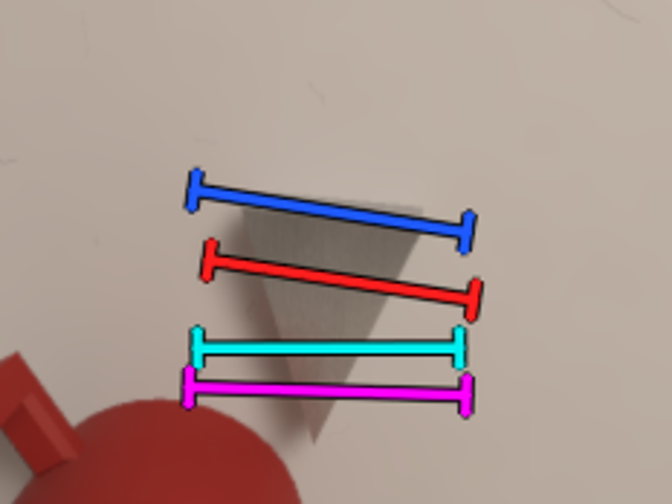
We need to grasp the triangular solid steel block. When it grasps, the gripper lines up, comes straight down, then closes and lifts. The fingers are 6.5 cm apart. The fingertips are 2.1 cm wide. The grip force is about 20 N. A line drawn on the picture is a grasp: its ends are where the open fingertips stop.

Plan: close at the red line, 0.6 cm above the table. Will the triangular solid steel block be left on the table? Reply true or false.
false
